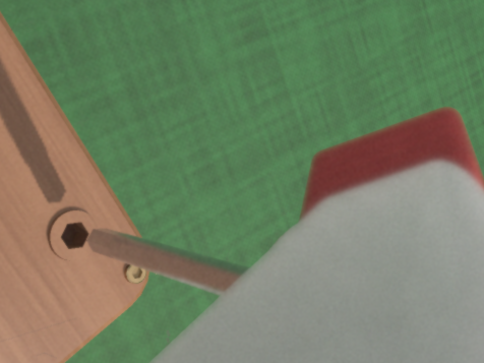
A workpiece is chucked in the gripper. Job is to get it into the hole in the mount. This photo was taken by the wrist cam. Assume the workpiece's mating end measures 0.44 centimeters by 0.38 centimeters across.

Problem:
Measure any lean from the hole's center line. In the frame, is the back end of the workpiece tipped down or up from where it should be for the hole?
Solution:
down
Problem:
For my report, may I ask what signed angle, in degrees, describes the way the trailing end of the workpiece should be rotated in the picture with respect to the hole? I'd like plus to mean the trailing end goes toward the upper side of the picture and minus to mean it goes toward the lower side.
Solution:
+3°
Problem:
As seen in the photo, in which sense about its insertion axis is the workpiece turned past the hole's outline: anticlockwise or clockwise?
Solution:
clockwise
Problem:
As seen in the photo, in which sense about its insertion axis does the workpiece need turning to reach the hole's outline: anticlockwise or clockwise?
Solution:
anticlockwise
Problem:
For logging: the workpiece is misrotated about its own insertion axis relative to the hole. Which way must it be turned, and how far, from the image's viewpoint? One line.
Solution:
counterclockwise 4 degrees
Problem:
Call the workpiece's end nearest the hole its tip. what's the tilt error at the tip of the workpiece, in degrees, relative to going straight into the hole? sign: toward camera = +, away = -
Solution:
-3°
